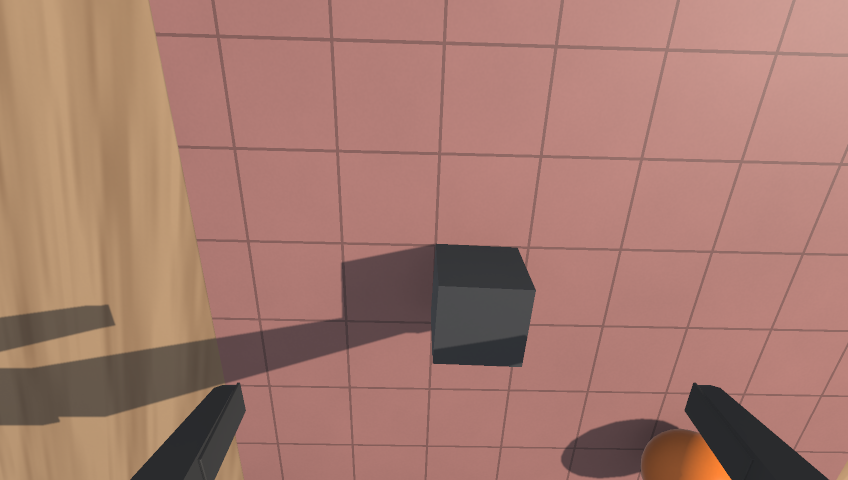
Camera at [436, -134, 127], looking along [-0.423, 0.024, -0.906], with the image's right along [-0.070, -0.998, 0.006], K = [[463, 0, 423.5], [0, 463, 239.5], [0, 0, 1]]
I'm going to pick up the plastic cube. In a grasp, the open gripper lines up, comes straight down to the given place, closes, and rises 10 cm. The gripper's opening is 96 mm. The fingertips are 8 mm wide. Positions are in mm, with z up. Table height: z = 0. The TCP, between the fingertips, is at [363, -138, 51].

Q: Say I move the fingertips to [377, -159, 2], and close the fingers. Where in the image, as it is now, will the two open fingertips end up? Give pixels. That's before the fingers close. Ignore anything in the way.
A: [357, 234] and [680, 235]

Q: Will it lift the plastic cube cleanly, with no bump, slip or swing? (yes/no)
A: no

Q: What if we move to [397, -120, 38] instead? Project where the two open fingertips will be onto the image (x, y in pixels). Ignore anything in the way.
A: [141, 231] and [597, 232]

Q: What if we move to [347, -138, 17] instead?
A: [295, 353] and [619, 353]

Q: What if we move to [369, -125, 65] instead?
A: [135, 431] and [659, 431]

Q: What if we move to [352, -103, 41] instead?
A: [124, 408] and [515, 407]
